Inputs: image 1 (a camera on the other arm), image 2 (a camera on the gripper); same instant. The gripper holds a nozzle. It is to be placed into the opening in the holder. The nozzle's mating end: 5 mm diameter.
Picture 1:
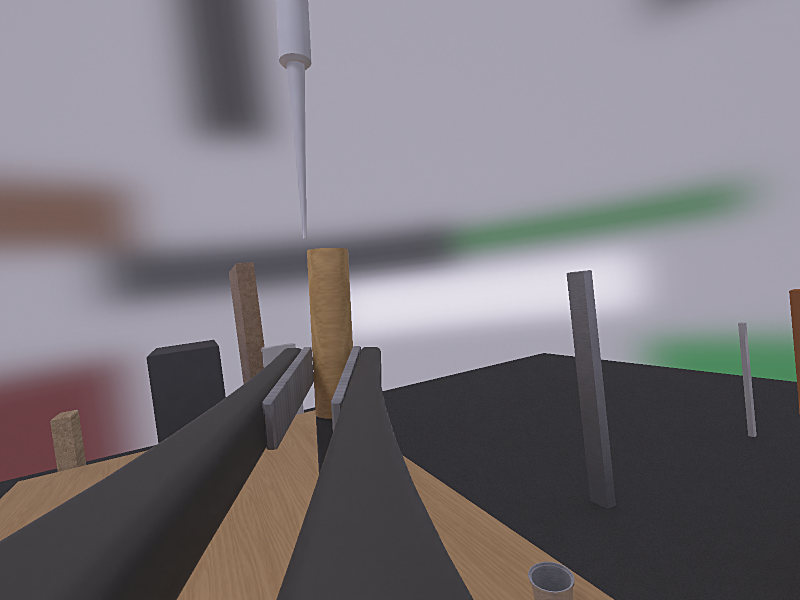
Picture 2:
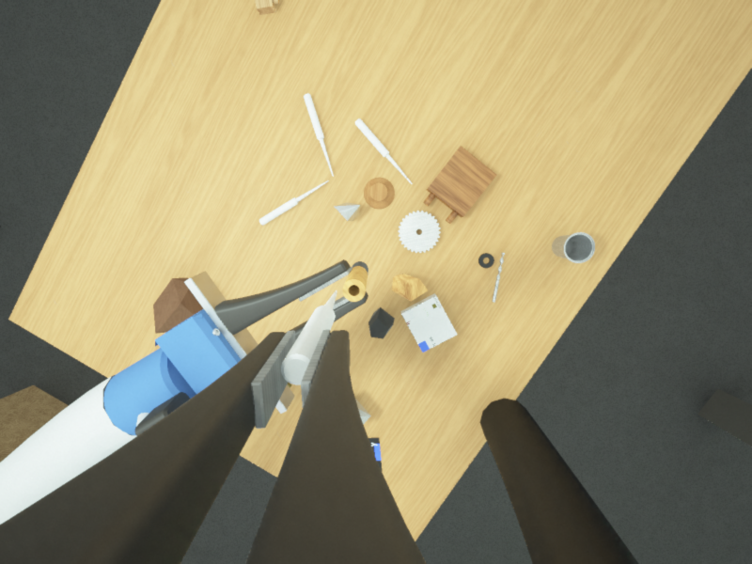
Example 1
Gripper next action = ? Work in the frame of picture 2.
Shift the nozzle 9.1 mm to the right. Then push it straight in.
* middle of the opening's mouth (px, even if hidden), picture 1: (327, 250)
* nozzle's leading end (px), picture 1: (304, 238)
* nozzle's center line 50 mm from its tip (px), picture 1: (295, 60)
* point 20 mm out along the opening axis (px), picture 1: (324, 183)
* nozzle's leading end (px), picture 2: (336, 291)
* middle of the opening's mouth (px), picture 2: (354, 290)
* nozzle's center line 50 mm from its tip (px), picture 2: (323, 316)
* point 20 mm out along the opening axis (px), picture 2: (351, 298)
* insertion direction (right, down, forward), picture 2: [0.00, -0.19, 0.98]
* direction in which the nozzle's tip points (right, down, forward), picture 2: [0.00, -0.19, 0.98]
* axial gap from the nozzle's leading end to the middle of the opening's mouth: 2.7 mm
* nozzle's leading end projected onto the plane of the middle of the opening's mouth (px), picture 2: (337, 290)
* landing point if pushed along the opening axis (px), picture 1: (305, 248)
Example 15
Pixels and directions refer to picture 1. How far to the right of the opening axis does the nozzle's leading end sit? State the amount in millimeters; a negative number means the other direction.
-6.3
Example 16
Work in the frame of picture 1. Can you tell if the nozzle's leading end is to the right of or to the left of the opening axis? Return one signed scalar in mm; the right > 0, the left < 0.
-6.3
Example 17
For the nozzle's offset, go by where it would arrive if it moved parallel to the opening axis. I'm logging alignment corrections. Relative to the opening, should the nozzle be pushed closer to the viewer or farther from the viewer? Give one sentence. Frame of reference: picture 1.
It should be pushed farther from the viewer.
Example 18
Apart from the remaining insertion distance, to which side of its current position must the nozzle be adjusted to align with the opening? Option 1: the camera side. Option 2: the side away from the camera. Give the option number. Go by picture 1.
2
